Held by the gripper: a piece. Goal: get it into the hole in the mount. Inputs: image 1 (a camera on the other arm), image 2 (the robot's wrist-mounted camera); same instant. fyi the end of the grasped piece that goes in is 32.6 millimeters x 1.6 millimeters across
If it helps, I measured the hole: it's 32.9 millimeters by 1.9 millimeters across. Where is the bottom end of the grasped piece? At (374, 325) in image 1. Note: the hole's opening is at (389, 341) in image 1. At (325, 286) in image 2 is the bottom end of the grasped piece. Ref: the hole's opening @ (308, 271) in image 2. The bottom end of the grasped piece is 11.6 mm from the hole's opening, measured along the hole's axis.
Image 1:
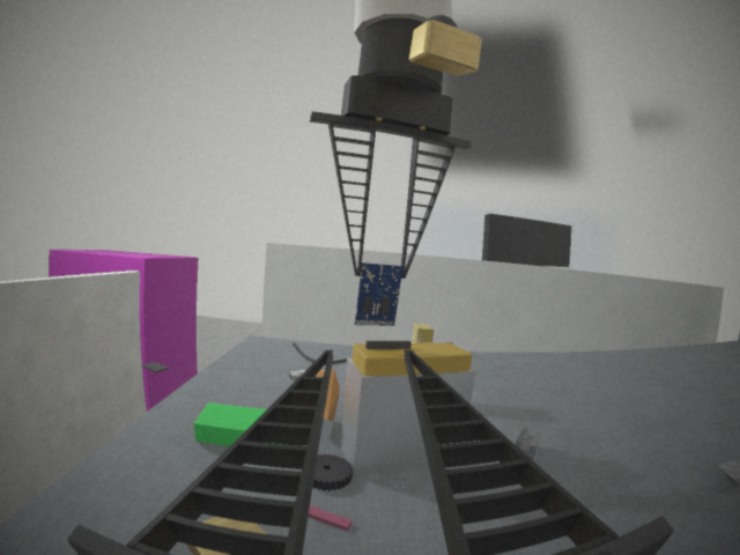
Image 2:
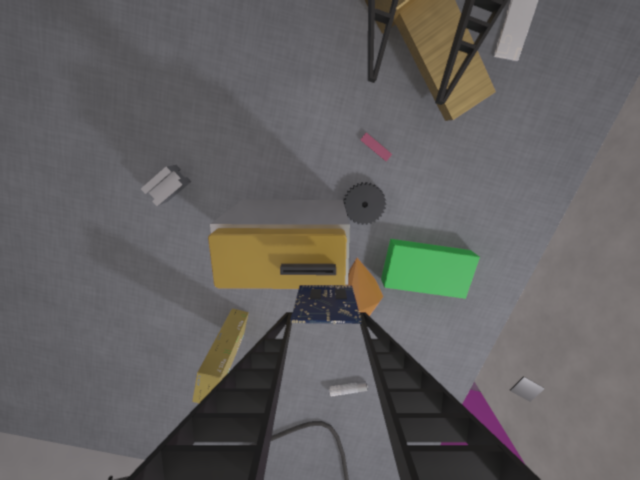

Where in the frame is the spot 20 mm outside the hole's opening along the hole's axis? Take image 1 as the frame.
(391, 316)
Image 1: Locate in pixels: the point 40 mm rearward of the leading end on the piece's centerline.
(381, 275)
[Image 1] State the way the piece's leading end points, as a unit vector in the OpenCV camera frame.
[-0.12, 0.98, 0.17]
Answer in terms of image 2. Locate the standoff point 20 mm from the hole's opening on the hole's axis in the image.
(306, 285)
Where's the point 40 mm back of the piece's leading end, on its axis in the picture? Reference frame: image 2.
(325, 314)
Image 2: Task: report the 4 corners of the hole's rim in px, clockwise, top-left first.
(282, 269), (333, 270), (333, 272), (282, 272)
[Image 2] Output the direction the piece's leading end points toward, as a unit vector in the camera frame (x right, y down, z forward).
[0.02, -0.19, 0.98]
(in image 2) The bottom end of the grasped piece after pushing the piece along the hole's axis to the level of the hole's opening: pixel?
(325, 277)
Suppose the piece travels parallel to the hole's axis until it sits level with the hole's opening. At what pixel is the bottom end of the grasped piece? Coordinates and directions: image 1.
(373, 339)
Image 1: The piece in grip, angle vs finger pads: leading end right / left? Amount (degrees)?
left, 1 deg
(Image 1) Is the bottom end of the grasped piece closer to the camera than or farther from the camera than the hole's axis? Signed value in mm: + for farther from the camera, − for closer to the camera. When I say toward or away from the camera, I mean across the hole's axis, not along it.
0.5
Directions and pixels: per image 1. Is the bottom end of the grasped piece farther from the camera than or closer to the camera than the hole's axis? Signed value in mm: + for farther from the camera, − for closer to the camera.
0.5
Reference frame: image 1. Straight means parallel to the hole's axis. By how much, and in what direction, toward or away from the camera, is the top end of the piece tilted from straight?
7° toward the camera
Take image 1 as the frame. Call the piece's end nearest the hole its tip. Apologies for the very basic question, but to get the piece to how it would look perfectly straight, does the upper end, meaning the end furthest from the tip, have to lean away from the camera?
Yes
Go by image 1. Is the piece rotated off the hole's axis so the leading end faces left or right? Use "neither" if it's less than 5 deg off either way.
neither
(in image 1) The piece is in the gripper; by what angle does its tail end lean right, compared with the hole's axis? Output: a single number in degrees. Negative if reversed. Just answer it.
3
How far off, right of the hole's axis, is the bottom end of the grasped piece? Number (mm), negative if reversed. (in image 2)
11.8
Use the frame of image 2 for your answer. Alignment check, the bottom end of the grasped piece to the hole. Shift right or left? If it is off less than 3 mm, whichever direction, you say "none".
left
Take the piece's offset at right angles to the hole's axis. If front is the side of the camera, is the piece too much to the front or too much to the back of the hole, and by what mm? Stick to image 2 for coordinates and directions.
Too much to the back, 4.1 mm.
